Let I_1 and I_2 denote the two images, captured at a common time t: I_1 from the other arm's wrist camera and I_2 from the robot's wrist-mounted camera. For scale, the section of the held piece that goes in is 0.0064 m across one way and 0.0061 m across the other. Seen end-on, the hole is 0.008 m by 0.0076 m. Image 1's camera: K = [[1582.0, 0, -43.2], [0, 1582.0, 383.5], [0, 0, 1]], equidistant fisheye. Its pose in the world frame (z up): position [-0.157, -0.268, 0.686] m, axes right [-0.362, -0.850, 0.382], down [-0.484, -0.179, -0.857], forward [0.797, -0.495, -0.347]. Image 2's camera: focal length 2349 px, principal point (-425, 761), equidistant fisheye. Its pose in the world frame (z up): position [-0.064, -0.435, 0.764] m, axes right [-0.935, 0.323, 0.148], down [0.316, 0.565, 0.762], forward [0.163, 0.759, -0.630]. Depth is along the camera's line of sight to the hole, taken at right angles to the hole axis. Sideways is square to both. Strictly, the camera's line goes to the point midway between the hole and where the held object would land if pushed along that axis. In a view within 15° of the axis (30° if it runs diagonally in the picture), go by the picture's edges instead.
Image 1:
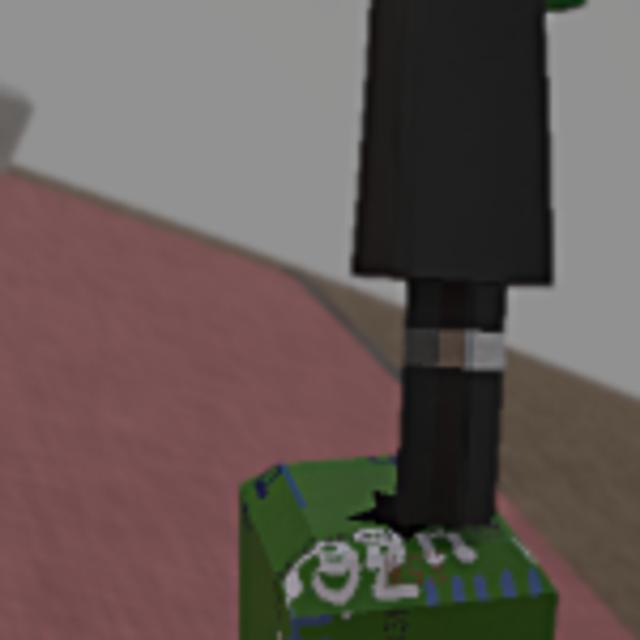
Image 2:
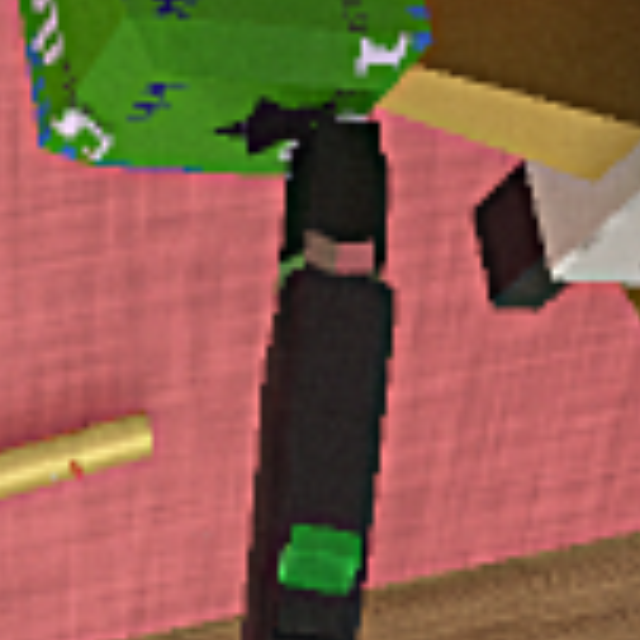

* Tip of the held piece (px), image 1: (440, 523)
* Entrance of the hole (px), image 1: (408, 513)
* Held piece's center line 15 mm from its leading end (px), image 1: (453, 274)
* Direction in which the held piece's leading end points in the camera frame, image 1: [-0.04, 1.00, 0.03]
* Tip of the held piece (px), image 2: (343, 138)
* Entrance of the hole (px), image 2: (275, 126)
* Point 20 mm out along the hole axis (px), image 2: (328, 435)
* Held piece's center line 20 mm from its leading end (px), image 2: (321, 414)
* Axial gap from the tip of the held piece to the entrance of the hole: 1.0 mm
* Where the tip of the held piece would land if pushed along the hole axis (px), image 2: (340, 123)
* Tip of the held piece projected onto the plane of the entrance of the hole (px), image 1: (439, 539)
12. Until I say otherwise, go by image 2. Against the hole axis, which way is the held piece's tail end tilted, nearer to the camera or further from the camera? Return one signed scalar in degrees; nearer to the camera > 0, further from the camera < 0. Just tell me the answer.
+14
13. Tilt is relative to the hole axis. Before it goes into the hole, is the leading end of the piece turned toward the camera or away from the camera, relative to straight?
away
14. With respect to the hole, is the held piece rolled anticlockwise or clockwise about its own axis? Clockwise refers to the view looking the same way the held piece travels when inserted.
Anticlockwise
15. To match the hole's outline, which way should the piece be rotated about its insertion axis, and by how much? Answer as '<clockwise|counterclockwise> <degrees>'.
clockwise 15
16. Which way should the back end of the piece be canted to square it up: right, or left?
It should be canted right.
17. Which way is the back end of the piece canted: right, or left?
It's canted left.
